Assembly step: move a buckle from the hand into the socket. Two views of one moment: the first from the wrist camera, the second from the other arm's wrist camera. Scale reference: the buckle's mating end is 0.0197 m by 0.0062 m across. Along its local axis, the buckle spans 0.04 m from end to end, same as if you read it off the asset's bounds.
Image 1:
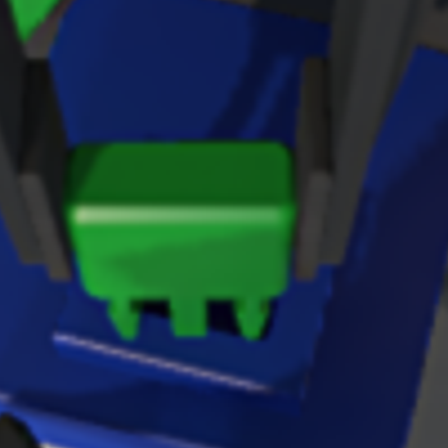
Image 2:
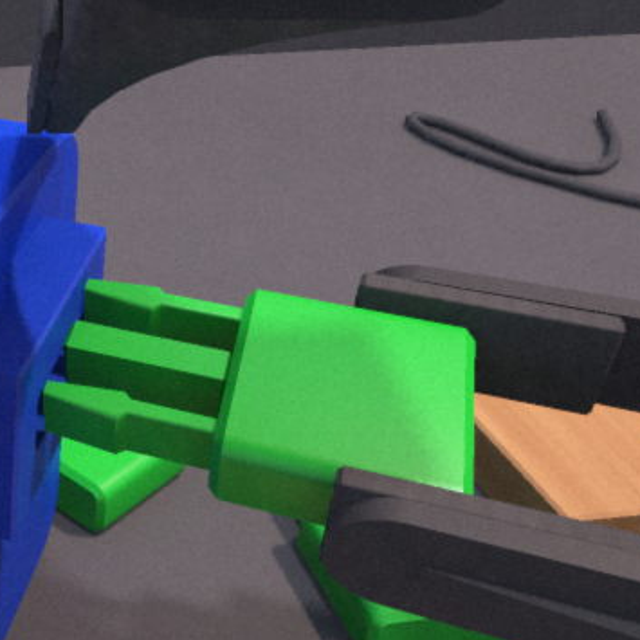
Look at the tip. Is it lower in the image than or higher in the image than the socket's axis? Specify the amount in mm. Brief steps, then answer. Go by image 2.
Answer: Tip at [67, 351], socket at [64, 371]
Gap along the axis ≈ 0.2 mm
Pushed straight in, it lands at [66, 351]
Its miss has a component of 19.8 px up in the image
Scale that way ≈ 9.2 px/mm
Offset = 19.8 / 9.2 = 2.2 mm
Answer: Higher, 2.2 mm
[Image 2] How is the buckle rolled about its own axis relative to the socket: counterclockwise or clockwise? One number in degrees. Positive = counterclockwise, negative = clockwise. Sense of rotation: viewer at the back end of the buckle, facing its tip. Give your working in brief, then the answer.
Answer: Across its tip, its midline runs from [43, 413] to [89, 296]
Matched to the socket, that would run from [43, 396] to [88, 312]
So it's rolled about 15° counterclockwise
Answer: 15
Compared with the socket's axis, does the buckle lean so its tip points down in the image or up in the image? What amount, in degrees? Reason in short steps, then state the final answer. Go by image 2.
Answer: Tip at [67, 351]
30 mm back along its center line: [354, 414]
If it were straight, that would be at [354, 414]
The difference has a component of 0.0 px up in the image
At about 10.04 px/mm, that's 0.0 / 10.04 = 0.0 mm
Its back end leans asin(0.0 / 30) = 0° that way
Answer: 0°
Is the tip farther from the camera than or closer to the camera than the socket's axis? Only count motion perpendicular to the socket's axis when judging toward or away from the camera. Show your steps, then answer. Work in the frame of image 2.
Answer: Image 2: tip at [67, 351], socket at [64, 371]
Image 1: tip at [190, 314], socket at [196, 297]
Let g be the gap along the axis, d the offset away from image 2's camera, and s the offset downward in image 2
s ≈ -2.2 mm
In image 2 it looks -0.1 mm out along the axis: 0.98 g + 0.2 d = -0.1
In image 1 it looks -2.2 mm out along the axis: 0.36 g + 0.74 d + 0.56 s = -2.2
Solving: g = 0.2 mm, d = -1.4 mm
Answer: Closer
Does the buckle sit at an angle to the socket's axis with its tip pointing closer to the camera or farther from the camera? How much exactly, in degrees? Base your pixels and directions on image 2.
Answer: 0°
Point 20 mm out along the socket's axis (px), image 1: [192, 236]
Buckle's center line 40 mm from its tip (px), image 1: [180, 177]
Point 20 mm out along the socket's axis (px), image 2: [249, 412]
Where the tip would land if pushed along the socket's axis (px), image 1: [190, 314]
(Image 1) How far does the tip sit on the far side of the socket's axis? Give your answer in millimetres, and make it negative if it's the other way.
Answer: -2.4
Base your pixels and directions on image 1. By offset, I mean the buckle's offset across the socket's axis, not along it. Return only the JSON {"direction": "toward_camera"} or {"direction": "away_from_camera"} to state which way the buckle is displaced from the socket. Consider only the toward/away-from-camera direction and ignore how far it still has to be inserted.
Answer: {"direction": "toward_camera"}
